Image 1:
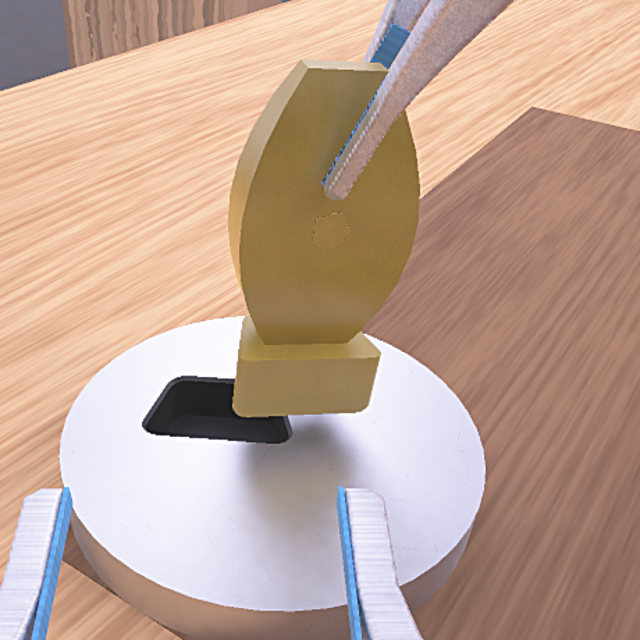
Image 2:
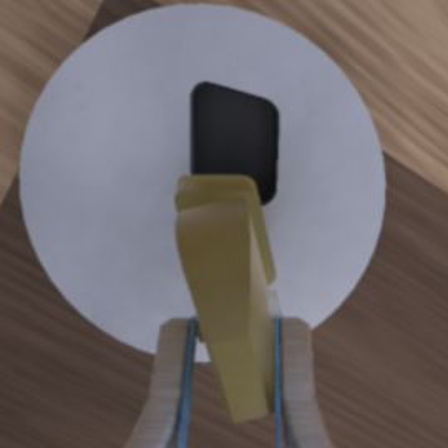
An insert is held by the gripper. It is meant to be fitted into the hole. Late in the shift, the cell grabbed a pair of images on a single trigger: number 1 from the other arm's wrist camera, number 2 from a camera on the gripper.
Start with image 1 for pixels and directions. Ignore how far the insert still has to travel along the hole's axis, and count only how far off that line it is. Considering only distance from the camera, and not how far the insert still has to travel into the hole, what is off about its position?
It is too close to the camera

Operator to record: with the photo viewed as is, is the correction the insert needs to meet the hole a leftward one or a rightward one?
Leftward

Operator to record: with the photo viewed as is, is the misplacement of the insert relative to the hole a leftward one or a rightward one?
Rightward

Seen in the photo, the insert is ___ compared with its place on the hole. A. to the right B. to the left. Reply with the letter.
A

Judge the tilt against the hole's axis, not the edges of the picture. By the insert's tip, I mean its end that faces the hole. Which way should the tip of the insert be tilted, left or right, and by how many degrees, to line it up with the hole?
Right, 3 degrees

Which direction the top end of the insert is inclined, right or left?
It is inclined to the right.

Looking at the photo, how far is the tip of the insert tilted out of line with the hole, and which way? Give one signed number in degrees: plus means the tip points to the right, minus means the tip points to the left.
-3°

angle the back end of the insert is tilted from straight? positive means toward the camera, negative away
-4°

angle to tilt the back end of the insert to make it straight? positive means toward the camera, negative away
+4°

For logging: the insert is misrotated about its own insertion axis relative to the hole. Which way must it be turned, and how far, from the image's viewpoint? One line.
clockwise 14 degrees

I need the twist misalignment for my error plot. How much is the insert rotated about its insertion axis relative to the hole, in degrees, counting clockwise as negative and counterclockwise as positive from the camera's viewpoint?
14°
